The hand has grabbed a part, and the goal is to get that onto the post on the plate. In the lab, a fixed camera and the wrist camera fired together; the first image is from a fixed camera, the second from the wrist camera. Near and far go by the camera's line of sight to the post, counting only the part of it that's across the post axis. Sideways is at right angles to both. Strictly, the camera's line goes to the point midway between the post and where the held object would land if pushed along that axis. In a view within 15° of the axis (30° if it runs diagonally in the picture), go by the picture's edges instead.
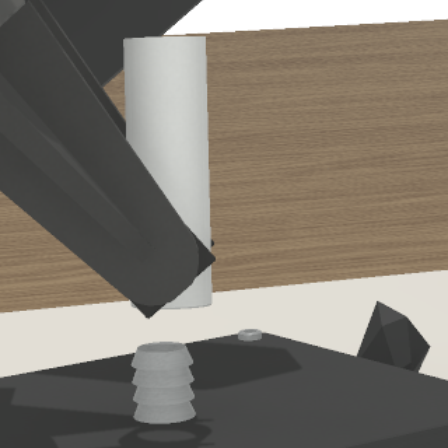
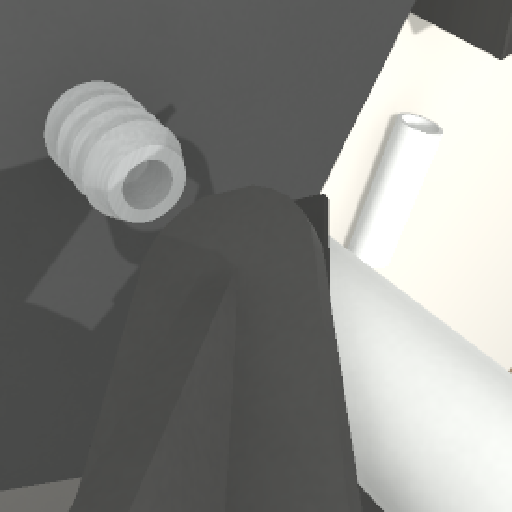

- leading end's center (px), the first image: [171, 305]
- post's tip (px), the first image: [161, 347]
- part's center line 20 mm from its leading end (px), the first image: [168, 185]
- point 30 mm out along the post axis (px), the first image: [152, 172]
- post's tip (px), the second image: [148, 185]
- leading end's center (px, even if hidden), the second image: [245, 258]
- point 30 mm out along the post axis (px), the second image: [339, 380]
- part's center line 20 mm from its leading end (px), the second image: [370, 372]
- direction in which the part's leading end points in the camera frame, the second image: [-0.57, -0.51, 0.64]
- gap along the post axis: 8.6 mm
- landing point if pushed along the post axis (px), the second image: [201, 214]
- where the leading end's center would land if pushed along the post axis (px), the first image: [174, 356]

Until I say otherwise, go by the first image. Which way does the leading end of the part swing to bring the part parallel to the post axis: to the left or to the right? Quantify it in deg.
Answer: 1° right

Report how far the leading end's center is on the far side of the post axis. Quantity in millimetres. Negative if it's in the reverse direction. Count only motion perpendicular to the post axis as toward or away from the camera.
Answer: -7.5

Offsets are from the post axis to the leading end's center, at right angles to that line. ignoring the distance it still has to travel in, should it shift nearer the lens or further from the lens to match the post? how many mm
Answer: further from the lens, 7.5 mm

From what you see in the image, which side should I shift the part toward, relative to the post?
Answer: The left

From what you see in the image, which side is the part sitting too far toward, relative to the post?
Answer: The right

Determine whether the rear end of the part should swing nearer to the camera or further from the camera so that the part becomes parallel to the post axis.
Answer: nearer
